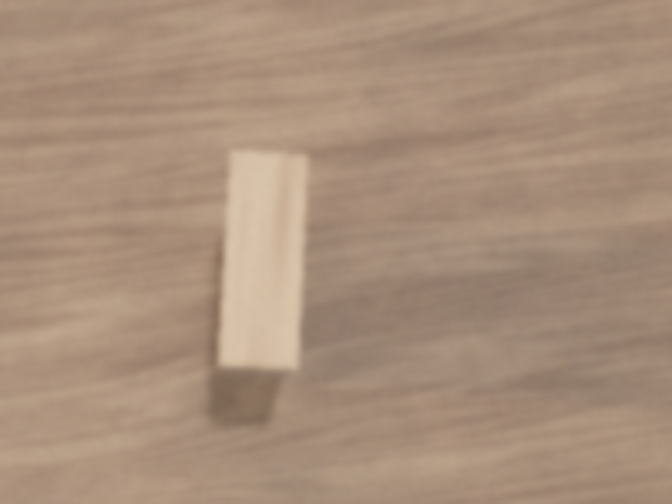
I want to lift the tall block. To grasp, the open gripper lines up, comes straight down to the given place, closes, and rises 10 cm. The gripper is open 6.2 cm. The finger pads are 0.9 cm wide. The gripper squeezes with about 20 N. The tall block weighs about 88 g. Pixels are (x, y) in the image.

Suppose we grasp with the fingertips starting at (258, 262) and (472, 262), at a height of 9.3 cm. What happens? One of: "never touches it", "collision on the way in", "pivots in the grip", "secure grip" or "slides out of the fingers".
collision on the way in
